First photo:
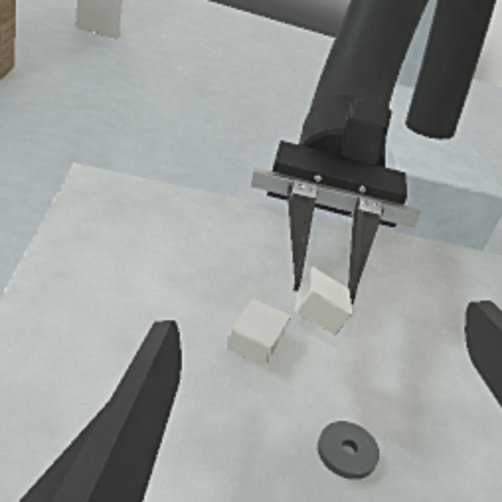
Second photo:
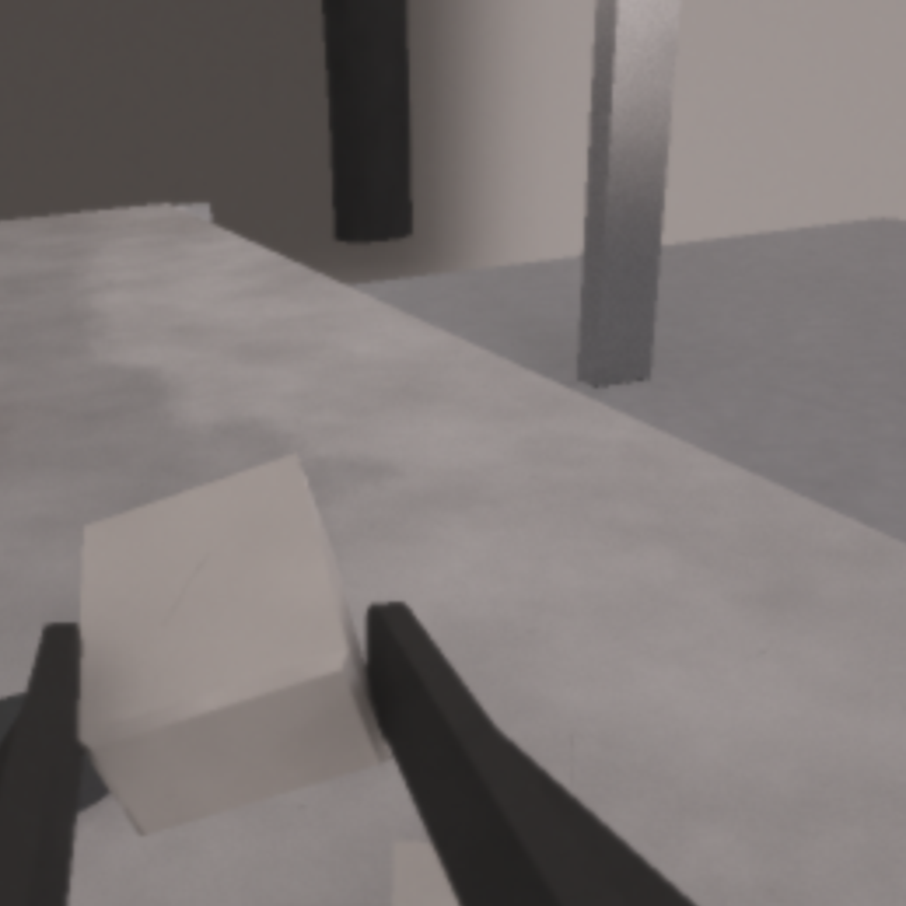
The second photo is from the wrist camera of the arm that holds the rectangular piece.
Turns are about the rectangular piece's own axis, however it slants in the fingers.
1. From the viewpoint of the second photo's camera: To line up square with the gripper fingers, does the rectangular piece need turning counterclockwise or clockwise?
Clockwise
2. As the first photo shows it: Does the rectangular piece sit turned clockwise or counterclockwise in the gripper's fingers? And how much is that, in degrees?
Clockwise, 19°
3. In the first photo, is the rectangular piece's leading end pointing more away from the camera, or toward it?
Toward
